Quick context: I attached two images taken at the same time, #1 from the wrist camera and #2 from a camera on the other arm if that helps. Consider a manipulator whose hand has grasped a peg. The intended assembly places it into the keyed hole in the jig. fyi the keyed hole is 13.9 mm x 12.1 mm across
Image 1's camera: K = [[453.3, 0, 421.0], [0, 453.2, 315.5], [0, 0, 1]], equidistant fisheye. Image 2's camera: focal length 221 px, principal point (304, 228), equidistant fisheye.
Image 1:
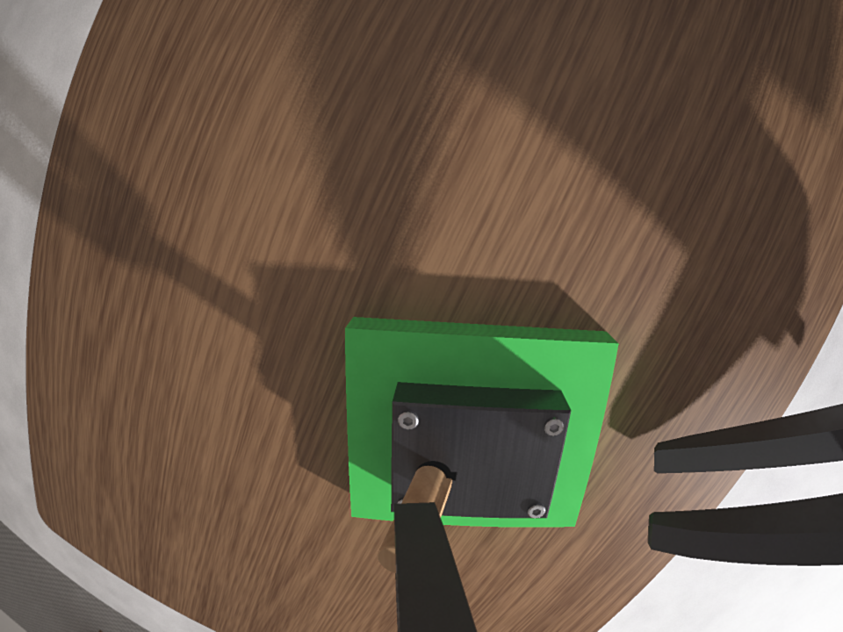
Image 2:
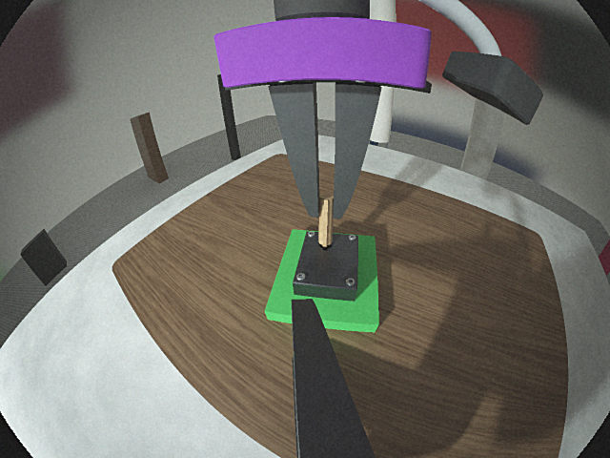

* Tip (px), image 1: (430, 478)
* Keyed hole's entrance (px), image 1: (433, 475)
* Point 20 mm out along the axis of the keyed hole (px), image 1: (430, 512)
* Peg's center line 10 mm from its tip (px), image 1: (423, 495)
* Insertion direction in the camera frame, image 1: [0.06, -0.28, 0.96]
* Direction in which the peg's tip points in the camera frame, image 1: [0.25, -0.27, 0.93]
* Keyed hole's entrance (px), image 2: (325, 243)
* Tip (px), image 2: (325, 241)
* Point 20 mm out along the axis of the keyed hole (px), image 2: (326, 225)
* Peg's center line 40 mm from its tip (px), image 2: (326, 197)
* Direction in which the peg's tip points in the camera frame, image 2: [0.02, 0.87, 0.49]
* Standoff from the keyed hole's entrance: 1.1 mm
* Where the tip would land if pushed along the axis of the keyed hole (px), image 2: (325, 242)
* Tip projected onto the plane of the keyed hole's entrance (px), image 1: (430, 476)
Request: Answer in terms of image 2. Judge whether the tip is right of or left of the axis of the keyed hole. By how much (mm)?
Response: Left, 0.6 mm
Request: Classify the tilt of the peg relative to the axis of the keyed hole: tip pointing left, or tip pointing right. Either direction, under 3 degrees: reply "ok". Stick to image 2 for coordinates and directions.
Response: ok
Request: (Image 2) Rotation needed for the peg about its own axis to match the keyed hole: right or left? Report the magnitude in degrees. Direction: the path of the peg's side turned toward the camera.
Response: Left, 1 degree
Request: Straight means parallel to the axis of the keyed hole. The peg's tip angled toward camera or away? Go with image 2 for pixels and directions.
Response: toward
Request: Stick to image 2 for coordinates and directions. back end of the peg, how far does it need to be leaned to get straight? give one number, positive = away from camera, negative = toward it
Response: -11°
